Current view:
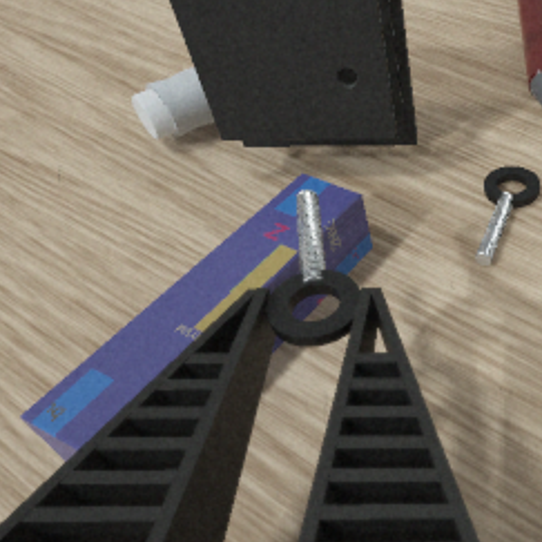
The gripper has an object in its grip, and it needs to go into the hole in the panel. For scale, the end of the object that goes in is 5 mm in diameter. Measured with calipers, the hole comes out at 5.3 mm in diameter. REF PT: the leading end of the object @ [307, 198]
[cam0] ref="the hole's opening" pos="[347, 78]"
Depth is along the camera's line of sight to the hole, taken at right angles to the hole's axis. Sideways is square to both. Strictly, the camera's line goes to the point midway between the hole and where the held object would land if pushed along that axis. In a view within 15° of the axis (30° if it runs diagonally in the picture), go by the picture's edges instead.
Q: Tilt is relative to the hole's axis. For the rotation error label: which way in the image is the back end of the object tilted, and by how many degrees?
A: Right, 10.8°
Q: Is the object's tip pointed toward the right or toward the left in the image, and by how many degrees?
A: Toward the left, 10.8°
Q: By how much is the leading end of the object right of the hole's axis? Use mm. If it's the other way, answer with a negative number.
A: -2
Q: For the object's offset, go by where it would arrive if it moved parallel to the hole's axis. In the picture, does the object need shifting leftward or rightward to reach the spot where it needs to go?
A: It needs shifting rightward.
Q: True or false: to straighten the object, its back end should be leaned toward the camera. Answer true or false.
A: false
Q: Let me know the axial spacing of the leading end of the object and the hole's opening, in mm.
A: 56 mm
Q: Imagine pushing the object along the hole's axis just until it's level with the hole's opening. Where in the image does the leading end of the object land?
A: [339, 69]
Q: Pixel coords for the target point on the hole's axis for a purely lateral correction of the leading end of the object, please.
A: [316, 206]
